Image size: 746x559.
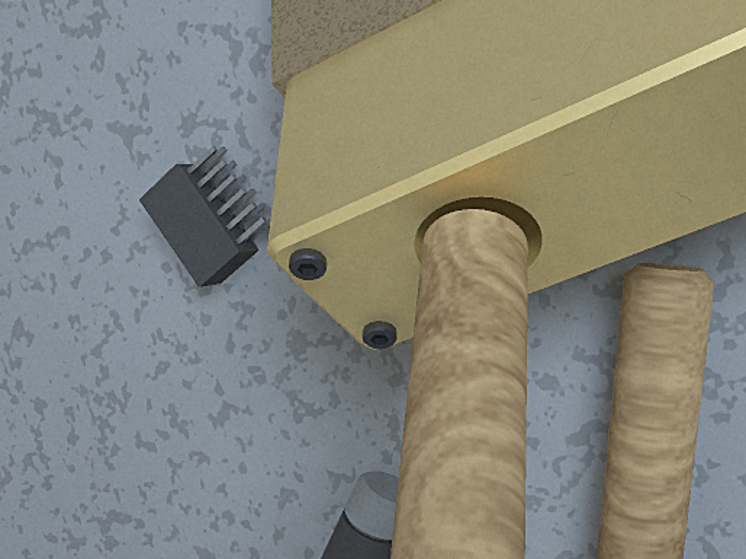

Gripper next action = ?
Swing the held shaft's tail end 5° right, pivoting on its leading end. Shift the held shaft 2 mm away from the camera. Then guide it straight in.
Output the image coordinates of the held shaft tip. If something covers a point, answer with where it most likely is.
[475, 237]
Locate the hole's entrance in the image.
[478, 244]
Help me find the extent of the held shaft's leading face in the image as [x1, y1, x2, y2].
[437, 209, 514, 263]
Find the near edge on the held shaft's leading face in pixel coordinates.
[474, 209]
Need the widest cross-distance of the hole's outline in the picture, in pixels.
128
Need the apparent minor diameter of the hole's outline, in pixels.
89
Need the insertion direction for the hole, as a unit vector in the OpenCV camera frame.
[-0.04, -0.78, 0.62]
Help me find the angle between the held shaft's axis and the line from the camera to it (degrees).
46
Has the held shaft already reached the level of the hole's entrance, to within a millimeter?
Yes
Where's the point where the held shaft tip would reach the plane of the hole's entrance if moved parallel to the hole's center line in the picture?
[475, 234]
